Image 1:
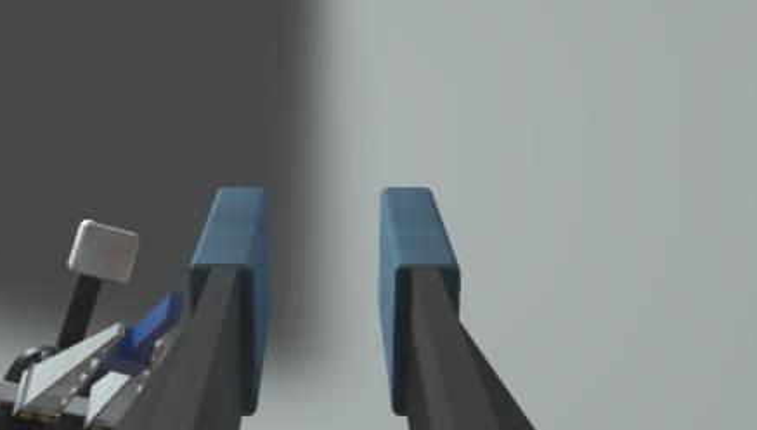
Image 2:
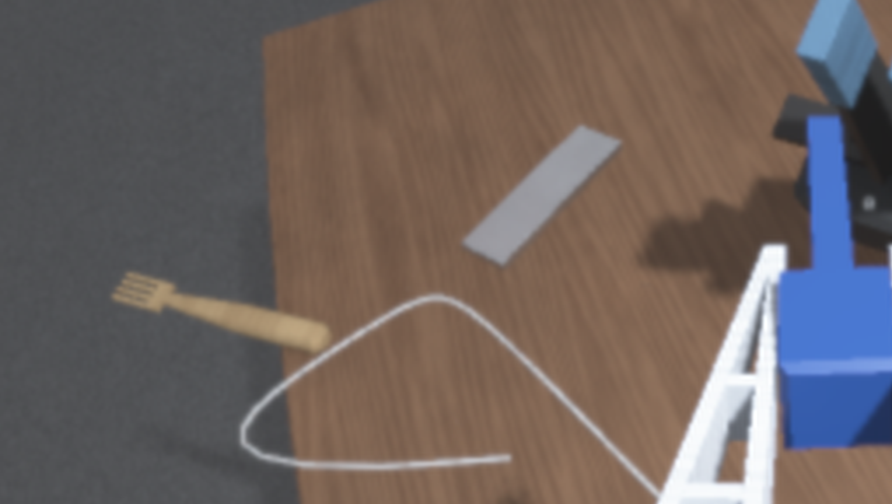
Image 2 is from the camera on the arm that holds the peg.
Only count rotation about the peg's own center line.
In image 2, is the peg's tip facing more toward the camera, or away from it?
Away
